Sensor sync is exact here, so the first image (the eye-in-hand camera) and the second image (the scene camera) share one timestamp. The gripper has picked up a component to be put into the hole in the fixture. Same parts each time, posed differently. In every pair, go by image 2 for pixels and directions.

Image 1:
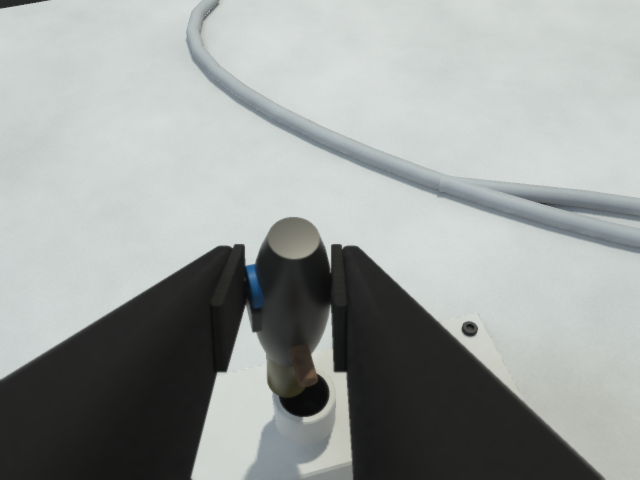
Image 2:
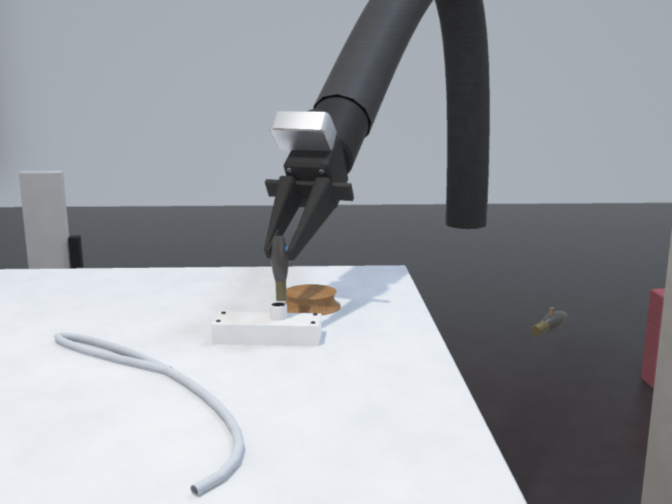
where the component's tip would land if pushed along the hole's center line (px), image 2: (281, 305)
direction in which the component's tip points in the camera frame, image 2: [0.03, 0.99, 0.14]

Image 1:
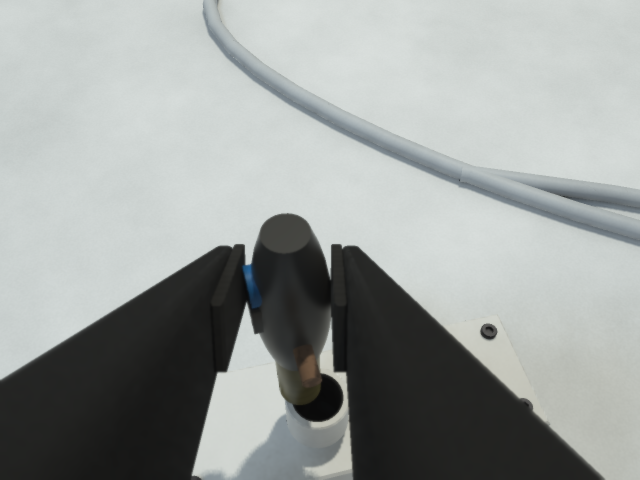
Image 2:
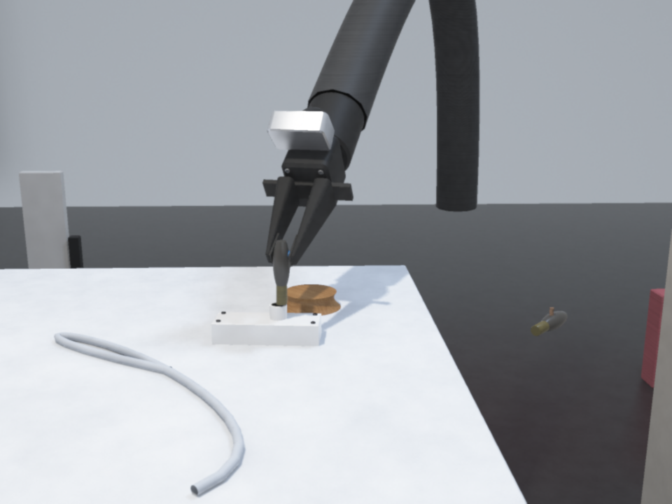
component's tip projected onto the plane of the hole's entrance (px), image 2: (281, 305)
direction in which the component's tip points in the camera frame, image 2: [-0.01, 0.97, 0.26]
